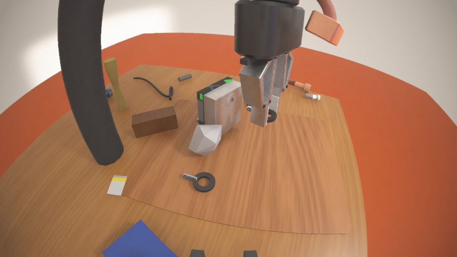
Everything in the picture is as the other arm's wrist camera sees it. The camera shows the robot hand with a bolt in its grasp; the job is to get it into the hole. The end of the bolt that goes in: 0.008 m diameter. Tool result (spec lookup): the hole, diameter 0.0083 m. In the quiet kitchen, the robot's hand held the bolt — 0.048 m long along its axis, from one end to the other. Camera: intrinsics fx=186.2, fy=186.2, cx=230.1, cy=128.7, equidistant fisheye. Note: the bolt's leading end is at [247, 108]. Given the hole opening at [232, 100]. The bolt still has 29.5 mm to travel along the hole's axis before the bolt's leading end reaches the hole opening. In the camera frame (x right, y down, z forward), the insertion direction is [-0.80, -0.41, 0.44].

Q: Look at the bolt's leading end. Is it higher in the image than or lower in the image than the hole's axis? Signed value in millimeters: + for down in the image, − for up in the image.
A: 2.4
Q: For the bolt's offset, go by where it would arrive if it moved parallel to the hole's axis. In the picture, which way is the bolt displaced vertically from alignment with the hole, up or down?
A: Down
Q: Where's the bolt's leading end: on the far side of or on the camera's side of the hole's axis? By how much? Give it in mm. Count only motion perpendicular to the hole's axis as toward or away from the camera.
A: Can't tell exactly from this view: somewhere between 8.0 mm to the camera's side and 6.0 mm to the far side. A closer look or another angle would help.
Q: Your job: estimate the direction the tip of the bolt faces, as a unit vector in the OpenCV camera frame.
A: [-0.80, -0.37, 0.47]
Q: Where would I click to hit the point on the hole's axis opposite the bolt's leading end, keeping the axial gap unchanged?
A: [247, 106]
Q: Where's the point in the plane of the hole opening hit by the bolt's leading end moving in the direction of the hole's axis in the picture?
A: [232, 101]
